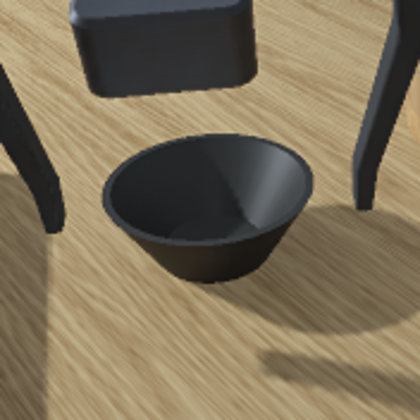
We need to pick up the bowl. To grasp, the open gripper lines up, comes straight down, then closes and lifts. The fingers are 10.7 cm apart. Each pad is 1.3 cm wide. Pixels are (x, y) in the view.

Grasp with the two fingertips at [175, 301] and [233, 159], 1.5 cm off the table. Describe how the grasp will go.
It's held firmly, and lifts cleanly.
